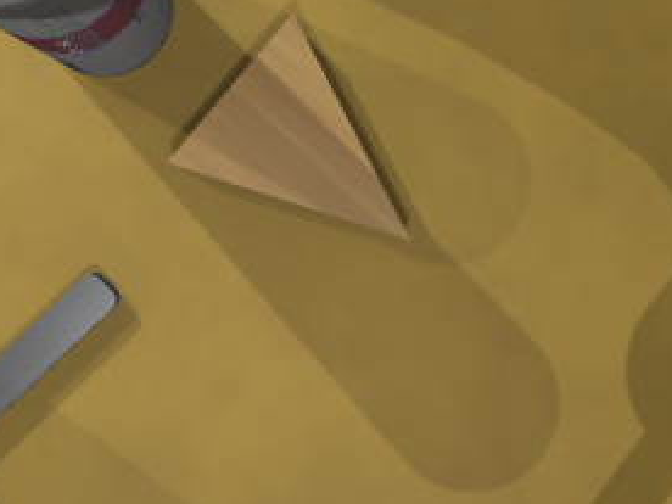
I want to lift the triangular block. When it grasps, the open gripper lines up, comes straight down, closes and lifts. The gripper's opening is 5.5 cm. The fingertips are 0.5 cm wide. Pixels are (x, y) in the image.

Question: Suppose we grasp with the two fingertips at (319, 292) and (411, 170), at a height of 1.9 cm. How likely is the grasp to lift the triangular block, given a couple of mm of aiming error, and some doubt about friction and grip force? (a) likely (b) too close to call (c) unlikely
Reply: b
